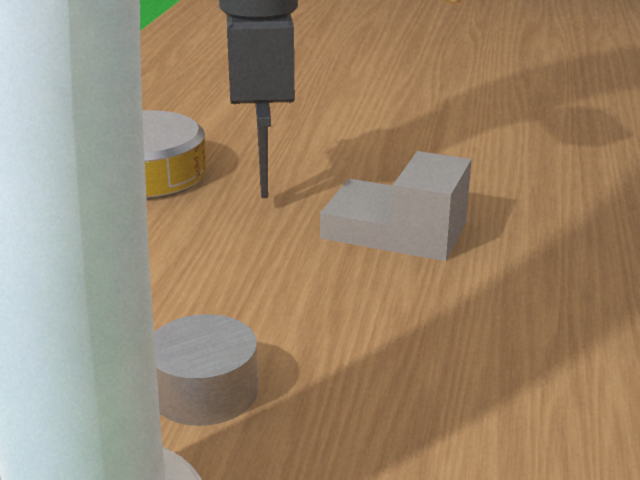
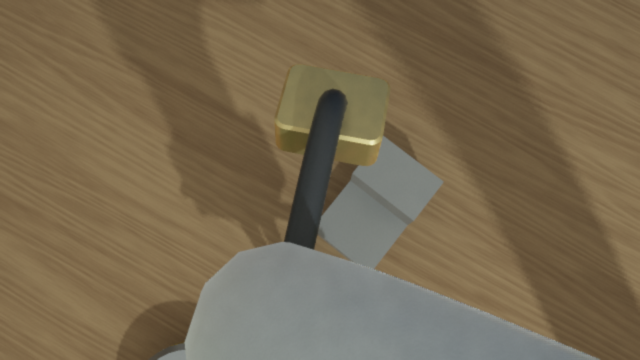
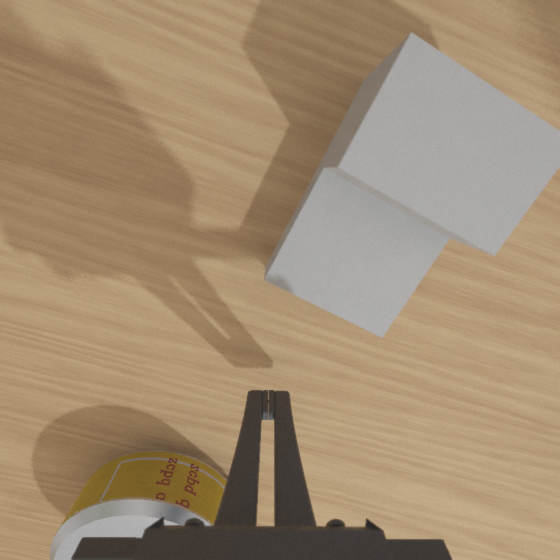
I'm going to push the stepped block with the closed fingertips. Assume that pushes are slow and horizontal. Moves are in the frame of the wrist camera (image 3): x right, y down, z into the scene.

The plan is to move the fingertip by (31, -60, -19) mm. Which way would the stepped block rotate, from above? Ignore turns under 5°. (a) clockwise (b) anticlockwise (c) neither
c
